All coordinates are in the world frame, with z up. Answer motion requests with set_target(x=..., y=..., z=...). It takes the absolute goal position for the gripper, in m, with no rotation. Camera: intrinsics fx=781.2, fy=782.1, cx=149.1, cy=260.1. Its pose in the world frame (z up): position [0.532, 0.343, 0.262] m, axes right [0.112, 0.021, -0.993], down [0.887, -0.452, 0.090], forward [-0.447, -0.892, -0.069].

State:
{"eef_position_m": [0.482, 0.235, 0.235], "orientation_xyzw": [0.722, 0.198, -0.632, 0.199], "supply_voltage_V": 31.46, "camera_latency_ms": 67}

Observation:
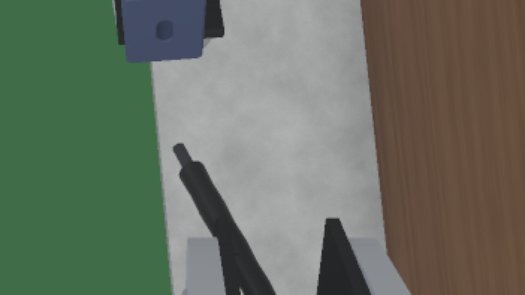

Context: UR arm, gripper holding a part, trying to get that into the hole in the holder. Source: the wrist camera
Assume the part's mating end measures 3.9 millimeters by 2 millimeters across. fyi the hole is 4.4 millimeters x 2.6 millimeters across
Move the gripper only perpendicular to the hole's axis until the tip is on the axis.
set_target(x=0.482, y=0.245, z=0.236)
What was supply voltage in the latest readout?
31.46 V
